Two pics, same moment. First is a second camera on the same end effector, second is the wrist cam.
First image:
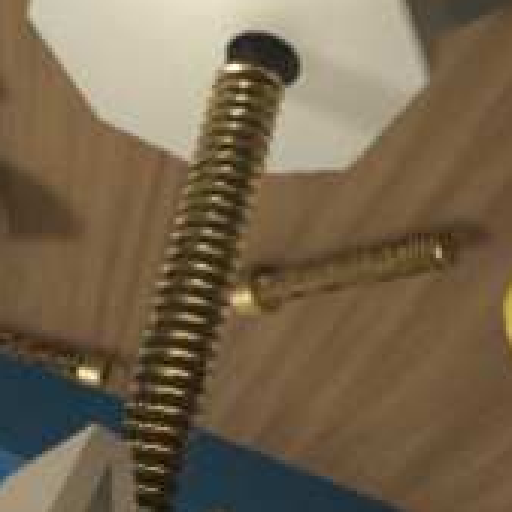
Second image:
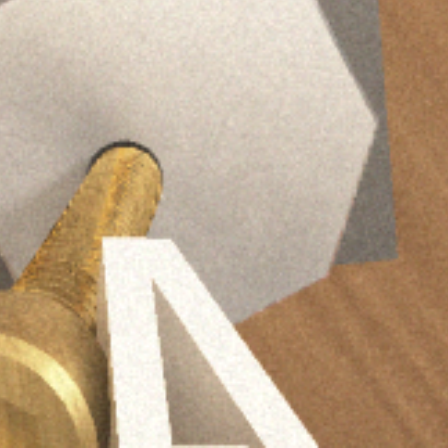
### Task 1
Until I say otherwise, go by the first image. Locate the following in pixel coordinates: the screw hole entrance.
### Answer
(262, 61)
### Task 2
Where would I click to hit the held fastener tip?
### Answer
(250, 79)
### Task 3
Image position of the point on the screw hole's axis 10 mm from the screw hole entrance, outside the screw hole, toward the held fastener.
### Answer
(228, 148)
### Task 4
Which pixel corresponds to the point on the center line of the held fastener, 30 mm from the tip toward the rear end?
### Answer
(152, 451)
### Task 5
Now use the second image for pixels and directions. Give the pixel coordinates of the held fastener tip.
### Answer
(127, 182)
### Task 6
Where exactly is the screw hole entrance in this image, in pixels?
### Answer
(124, 179)
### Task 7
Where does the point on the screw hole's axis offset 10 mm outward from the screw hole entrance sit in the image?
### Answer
(137, 237)
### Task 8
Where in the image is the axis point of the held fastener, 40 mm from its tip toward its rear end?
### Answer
(10, 408)
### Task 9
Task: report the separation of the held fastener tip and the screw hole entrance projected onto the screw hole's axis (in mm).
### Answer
2.0 mm
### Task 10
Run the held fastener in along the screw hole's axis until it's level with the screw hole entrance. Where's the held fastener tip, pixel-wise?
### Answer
(124, 172)
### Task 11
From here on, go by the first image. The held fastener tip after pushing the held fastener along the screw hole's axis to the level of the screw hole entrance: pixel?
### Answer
(256, 63)
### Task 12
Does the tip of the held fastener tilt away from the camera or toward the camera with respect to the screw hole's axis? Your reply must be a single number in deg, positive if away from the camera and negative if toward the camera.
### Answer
-15
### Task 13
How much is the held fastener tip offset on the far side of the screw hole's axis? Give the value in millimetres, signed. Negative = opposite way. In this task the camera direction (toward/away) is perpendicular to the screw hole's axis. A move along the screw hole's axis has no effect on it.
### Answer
0.4
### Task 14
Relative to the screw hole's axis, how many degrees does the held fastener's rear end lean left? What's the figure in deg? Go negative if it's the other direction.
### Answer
-6
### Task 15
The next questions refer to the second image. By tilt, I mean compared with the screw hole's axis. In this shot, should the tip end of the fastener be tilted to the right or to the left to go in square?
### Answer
It should be tilted to the left.
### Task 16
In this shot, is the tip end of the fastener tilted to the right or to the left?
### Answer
It's tilted to the right.
